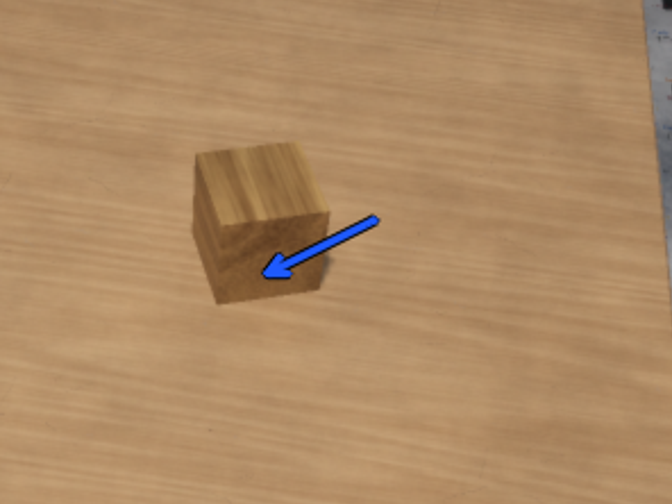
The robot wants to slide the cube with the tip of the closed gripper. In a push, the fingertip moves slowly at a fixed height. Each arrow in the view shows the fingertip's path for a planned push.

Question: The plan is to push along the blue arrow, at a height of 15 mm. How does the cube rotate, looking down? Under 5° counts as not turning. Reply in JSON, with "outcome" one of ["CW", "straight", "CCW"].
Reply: {"outcome": "CW"}

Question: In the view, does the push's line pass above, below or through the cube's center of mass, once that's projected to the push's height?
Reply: Below it

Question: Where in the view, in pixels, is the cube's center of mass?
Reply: (258, 222)

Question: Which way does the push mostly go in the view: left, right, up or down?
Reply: left

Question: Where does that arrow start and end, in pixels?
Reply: From (374, 220) to (267, 273)
